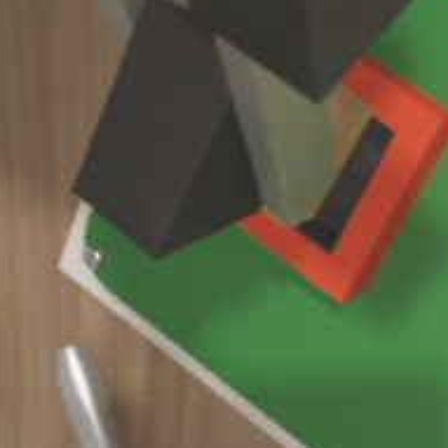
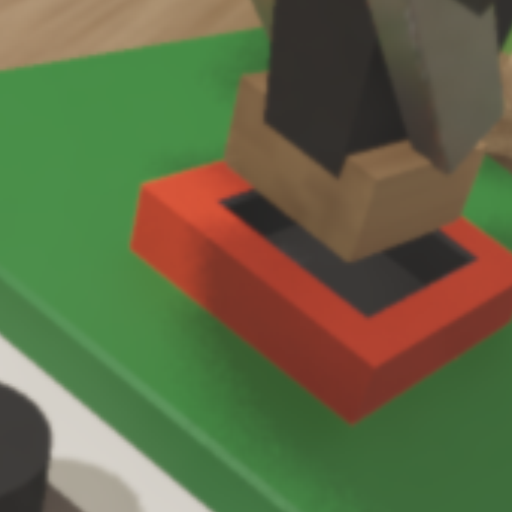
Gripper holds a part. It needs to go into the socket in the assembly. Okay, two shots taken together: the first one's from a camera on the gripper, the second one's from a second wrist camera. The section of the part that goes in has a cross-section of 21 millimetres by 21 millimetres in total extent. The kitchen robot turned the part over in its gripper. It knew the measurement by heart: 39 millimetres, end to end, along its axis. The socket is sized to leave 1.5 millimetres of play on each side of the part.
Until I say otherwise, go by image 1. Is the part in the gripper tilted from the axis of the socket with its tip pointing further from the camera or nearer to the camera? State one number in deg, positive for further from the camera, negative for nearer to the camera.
1
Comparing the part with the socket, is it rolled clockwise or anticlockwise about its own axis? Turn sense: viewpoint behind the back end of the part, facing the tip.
clockwise
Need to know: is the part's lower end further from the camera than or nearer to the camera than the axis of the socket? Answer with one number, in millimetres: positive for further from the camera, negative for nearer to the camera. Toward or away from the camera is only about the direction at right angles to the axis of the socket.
-2.9
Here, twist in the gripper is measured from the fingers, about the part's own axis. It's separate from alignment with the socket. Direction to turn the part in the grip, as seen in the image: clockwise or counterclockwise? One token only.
counterclockwise
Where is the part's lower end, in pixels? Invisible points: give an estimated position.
[297, 127]
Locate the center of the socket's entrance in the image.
[306, 156]
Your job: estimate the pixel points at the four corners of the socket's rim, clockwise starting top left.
[282, 56], [390, 133], [329, 251], [230, 177]
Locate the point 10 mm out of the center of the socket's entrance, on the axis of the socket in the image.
[277, 159]
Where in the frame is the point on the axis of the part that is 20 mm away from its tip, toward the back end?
[232, 130]
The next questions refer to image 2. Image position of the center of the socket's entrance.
[355, 231]
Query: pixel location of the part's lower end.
[345, 196]
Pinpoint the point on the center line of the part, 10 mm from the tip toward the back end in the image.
[366, 126]
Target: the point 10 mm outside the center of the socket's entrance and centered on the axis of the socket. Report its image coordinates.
[376, 168]
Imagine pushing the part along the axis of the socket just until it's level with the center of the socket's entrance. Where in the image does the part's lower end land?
[329, 244]
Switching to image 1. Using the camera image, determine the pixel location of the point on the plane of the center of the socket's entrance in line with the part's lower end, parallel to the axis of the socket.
[318, 127]
